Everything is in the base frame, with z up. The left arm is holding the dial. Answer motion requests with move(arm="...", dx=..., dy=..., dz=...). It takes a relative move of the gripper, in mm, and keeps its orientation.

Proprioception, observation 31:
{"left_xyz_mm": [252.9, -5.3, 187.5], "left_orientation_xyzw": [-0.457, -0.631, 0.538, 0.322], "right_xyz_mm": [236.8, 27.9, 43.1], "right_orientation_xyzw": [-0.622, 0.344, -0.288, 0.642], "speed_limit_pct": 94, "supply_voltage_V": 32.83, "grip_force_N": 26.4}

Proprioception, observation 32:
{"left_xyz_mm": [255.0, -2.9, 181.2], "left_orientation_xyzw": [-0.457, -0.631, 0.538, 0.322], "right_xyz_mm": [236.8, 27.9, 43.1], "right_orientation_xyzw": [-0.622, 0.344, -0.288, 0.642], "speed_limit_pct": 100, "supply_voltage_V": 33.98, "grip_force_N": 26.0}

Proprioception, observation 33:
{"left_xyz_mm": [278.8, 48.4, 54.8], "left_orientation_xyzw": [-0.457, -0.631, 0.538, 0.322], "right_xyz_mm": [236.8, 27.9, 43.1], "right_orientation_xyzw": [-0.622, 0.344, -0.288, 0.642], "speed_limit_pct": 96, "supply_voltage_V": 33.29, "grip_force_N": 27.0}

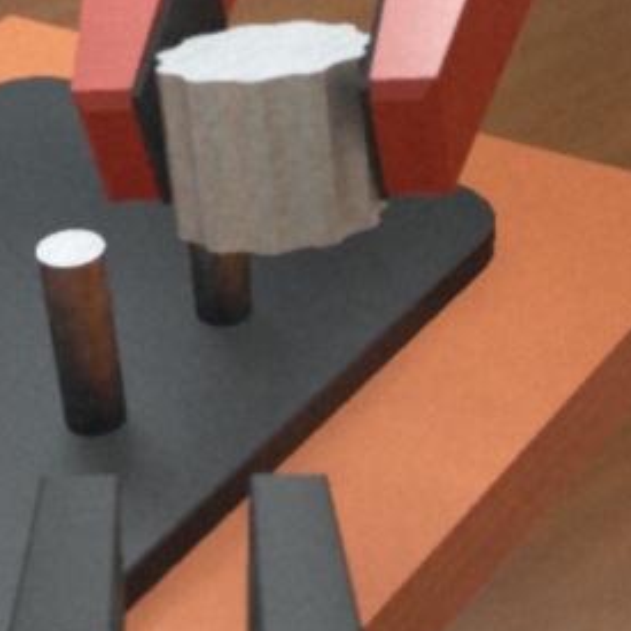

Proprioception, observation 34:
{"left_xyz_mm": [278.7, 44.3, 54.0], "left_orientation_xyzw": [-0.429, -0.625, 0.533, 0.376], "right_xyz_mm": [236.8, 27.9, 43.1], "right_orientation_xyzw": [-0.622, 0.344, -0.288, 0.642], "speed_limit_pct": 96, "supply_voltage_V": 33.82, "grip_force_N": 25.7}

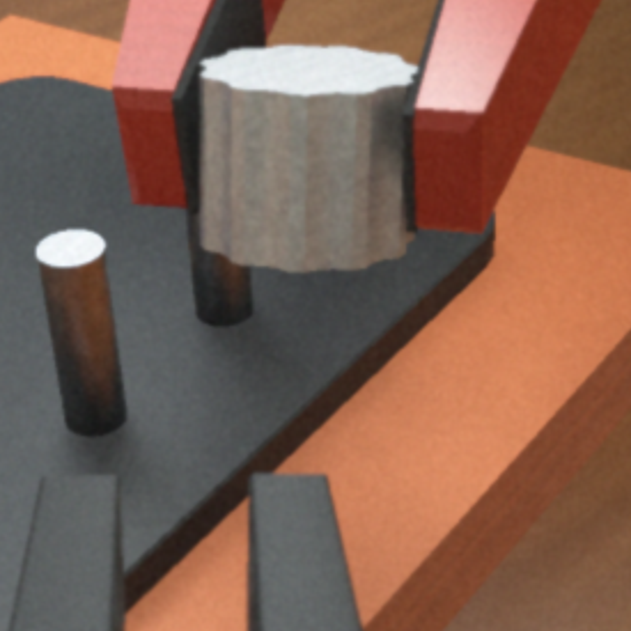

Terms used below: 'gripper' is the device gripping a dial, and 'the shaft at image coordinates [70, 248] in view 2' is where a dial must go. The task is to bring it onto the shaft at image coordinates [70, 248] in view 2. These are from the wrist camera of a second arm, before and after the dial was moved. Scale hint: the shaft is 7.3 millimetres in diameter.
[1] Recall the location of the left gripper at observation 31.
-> [252.9, -5.3, 187.5]
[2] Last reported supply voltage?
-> 33.82 V
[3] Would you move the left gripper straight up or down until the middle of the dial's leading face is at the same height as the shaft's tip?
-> move(arm="left", dx=0.0, dy=0.0, dz=-3.1)
